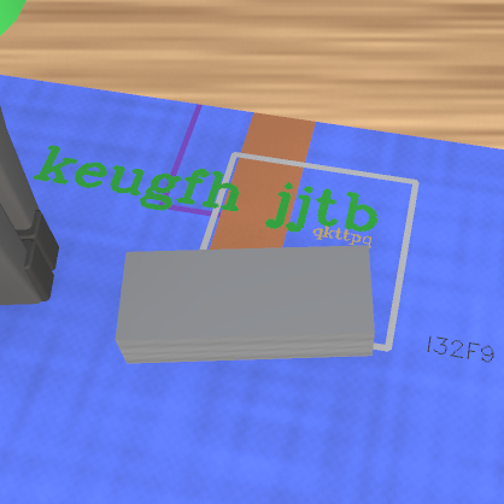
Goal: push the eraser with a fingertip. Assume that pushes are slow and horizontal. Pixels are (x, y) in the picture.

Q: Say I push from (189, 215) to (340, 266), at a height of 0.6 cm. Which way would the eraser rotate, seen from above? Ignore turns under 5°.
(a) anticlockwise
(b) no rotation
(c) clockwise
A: c

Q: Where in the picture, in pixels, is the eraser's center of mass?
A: (249, 303)

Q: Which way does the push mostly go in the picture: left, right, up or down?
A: right
